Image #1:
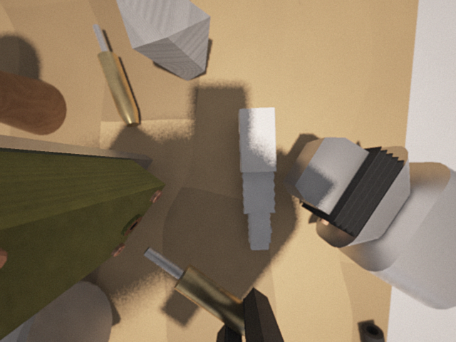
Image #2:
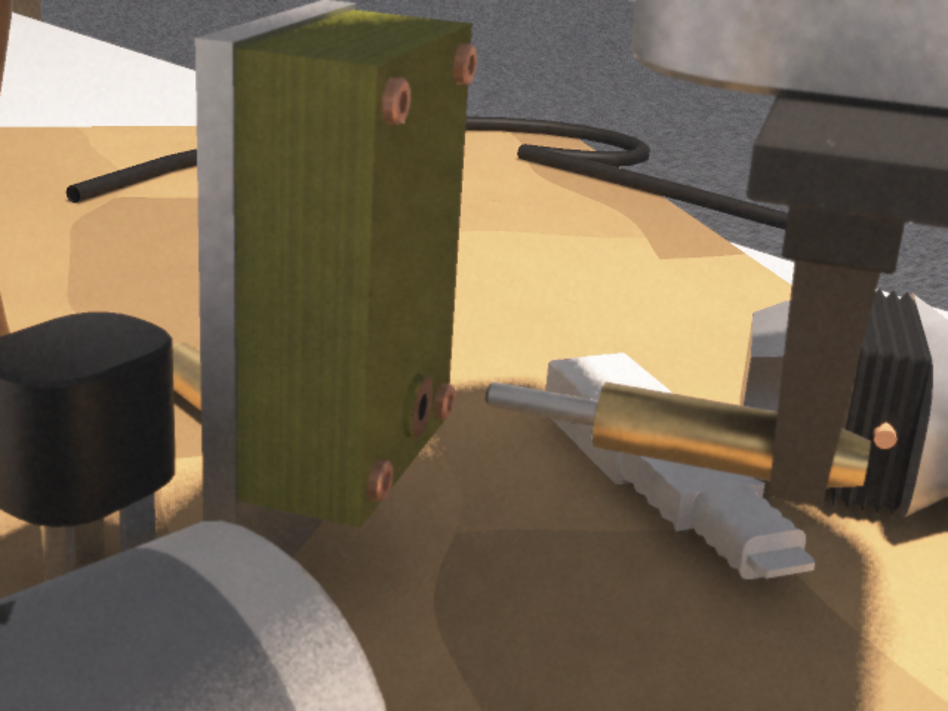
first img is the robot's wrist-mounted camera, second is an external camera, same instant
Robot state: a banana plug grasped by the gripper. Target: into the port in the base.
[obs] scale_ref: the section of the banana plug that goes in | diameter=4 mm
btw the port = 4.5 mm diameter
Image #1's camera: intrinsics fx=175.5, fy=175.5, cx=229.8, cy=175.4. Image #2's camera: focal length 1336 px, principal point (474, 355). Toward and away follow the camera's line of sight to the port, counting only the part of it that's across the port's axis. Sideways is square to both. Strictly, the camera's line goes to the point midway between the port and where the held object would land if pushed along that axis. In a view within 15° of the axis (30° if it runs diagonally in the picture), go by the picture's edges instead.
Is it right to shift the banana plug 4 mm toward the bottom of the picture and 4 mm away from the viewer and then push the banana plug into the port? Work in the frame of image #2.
Yes. It's already straight, so go ahead.
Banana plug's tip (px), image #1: (146, 250)
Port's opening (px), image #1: (133, 226)
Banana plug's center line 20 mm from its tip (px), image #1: (186, 278)
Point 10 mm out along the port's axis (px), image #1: (152, 239)
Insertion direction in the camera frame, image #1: [-0.81, -0.59, -0.03]
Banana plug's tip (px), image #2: (487, 393)
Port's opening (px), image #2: (422, 407)
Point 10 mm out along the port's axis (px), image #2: (481, 418)
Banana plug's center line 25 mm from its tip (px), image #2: (645, 422)
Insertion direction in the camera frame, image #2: [-0.95, -0.17, 0.25]
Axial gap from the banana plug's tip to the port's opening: 11 mm
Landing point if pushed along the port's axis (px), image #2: (420, 381)
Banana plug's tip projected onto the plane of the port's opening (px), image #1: (123, 234)
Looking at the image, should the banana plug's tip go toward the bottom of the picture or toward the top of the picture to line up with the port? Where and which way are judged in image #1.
Up
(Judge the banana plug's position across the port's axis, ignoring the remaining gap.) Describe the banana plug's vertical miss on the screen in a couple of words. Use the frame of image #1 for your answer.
Too far down
